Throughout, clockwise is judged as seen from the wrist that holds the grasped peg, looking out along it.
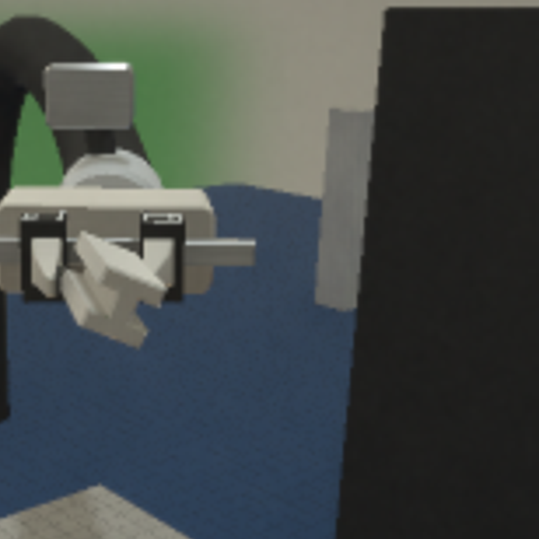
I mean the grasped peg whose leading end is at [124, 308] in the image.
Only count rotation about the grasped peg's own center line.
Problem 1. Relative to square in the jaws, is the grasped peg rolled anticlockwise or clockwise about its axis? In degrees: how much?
25° anticlockwise

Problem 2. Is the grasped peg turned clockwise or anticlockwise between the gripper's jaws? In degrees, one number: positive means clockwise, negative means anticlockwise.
-25
